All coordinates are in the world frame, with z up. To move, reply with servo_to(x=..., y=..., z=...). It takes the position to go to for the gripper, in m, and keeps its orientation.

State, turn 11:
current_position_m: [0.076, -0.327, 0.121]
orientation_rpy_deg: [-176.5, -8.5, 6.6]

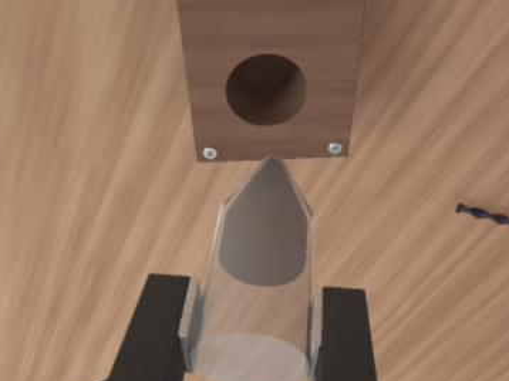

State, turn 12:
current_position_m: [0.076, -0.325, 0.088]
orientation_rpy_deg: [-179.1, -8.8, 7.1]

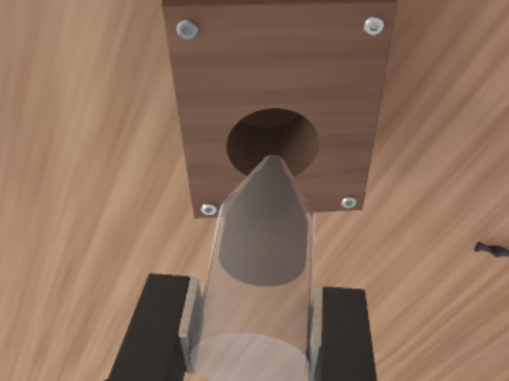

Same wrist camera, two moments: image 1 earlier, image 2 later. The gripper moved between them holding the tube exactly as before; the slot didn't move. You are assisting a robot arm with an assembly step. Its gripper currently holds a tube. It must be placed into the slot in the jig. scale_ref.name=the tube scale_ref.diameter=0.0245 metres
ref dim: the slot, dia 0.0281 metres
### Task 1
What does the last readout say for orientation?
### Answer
[-179.1, -8.8, 7.1]
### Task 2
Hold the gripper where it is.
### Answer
servo_to(x=0.076, y=-0.325, z=0.088)
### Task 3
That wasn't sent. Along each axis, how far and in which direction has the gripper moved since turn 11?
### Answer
[0.000, 0.002, -0.033]
